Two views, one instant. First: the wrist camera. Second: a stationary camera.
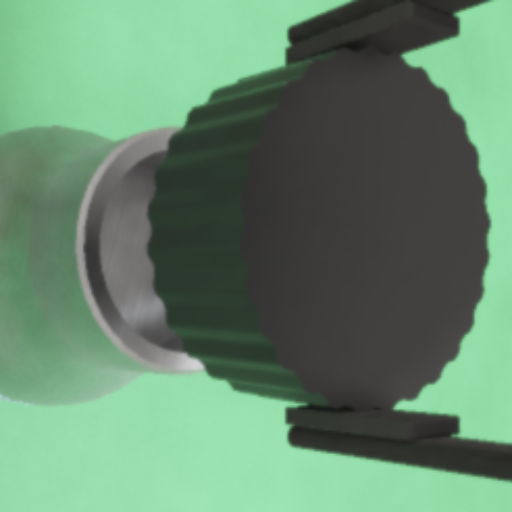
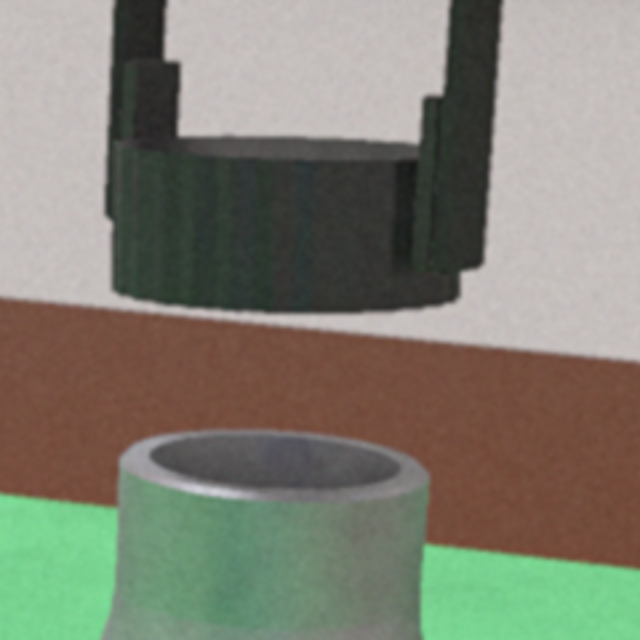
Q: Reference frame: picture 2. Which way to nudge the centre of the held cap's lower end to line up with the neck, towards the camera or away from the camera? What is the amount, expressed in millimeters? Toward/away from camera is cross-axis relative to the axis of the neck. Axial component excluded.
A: 0.1 mm away
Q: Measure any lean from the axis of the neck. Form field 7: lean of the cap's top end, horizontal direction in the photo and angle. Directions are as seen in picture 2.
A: Left, 2.0°
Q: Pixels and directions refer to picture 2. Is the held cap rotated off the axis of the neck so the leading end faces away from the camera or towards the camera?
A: towards
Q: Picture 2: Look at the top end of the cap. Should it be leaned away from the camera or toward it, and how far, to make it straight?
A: Toward the camera, 1.7 degrees
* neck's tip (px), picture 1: [188, 251]
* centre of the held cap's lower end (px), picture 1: [279, 238]
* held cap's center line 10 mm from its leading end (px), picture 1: [330, 235]
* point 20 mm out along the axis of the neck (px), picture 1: [269, 240]
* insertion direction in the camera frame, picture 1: [-0.58, 0.00, 0.81]
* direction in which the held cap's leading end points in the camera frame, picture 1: [-0.58, -0.05, 0.81]
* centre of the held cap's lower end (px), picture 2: [286, 292]
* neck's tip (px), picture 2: [275, 460]
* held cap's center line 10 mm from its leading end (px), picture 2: [287, 214]
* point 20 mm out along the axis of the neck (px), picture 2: [284, 308]
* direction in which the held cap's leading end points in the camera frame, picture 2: [-0.03, 0.99, 0.16]
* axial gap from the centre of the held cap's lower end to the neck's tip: 22.2 mm
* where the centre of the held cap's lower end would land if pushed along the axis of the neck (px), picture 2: [276, 461]
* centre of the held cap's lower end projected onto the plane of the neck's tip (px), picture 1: [188, 250]
